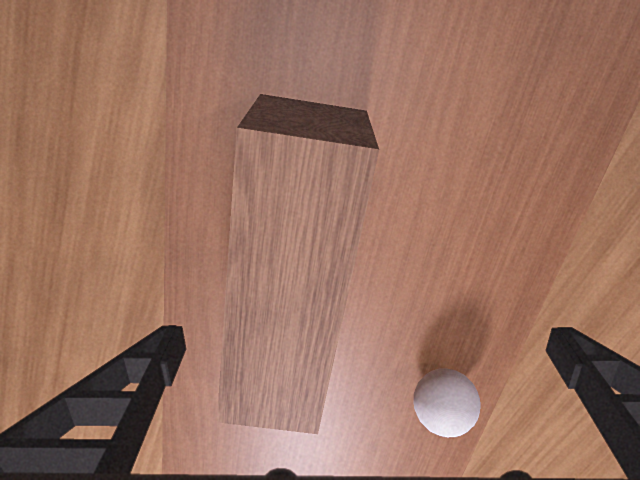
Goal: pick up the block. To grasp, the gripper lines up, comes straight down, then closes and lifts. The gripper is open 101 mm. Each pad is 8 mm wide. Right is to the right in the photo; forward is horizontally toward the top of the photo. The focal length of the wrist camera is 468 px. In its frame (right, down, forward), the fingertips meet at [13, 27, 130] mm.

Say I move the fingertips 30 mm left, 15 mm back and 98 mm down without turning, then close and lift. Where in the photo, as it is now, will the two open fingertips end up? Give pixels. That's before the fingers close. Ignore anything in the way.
[182, 230] and [392, 230]

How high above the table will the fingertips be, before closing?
33 mm

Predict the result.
It's held firmly, and lifts cleanly.

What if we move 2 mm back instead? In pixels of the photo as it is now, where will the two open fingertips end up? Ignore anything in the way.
[185, 342] and [546, 344]

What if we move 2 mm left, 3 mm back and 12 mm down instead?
[191, 319] and [521, 321]

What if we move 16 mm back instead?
[192, 380] and [535, 382]
